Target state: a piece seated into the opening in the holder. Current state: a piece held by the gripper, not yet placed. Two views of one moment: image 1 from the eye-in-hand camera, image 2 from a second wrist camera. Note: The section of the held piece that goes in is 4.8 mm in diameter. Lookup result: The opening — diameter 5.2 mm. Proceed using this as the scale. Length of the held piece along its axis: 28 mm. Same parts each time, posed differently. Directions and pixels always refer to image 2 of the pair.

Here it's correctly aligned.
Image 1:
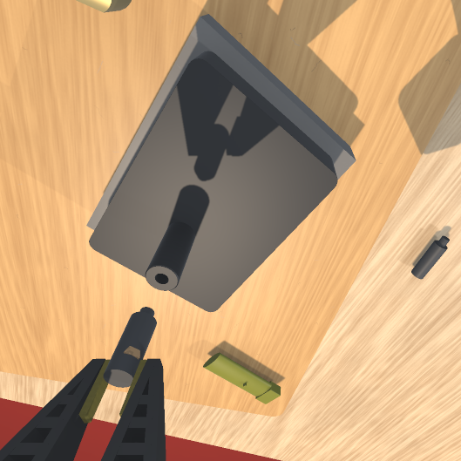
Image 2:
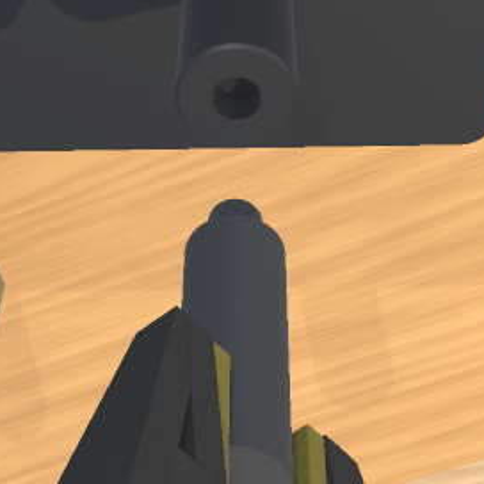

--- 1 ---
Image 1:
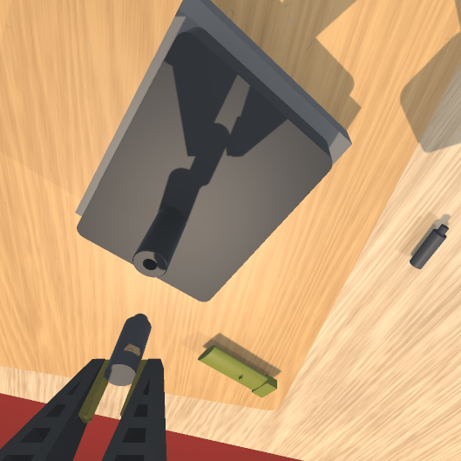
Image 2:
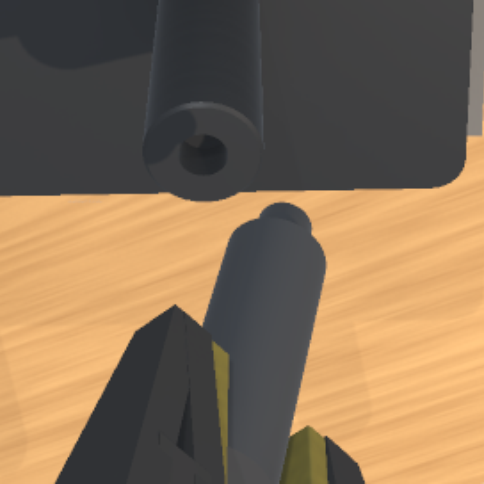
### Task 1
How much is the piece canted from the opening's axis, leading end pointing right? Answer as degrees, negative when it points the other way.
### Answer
+12
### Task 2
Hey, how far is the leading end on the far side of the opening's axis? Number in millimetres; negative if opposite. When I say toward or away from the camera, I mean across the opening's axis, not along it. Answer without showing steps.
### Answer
-6.4
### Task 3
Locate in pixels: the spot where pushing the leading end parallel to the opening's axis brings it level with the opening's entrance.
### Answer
(279, 103)

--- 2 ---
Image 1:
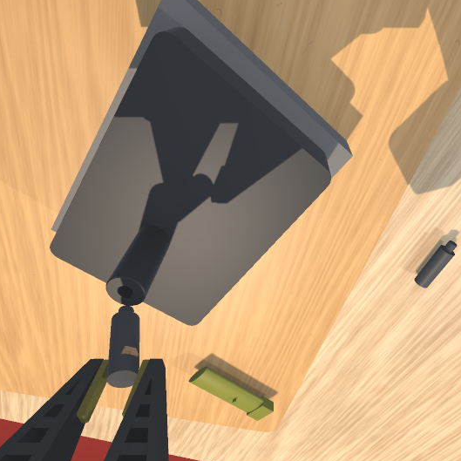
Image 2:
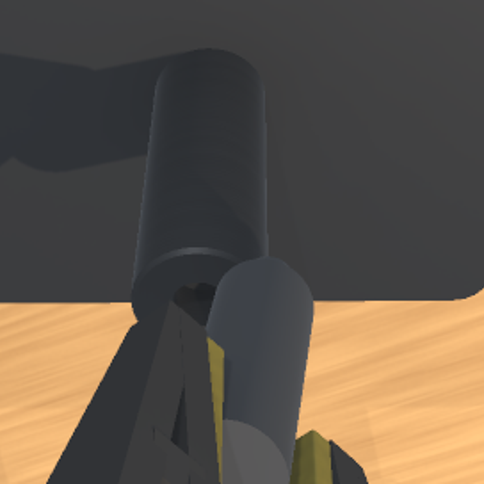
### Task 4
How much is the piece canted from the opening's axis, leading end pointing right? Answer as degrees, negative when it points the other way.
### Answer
+7
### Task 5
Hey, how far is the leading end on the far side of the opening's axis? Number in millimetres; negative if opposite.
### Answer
-3.8
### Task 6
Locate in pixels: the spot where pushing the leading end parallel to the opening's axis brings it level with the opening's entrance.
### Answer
(269, 274)
